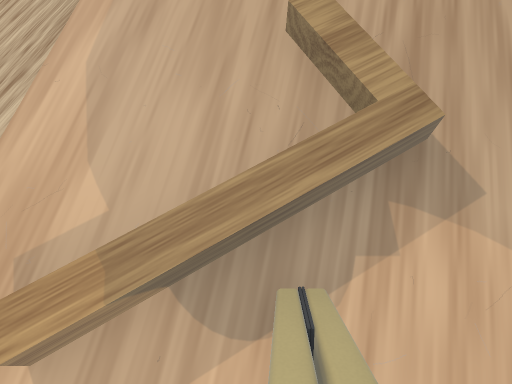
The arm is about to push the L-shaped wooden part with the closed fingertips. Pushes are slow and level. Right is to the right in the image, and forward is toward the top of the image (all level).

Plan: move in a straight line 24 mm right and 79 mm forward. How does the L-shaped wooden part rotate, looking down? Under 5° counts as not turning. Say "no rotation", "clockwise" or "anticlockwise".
anticlockwise
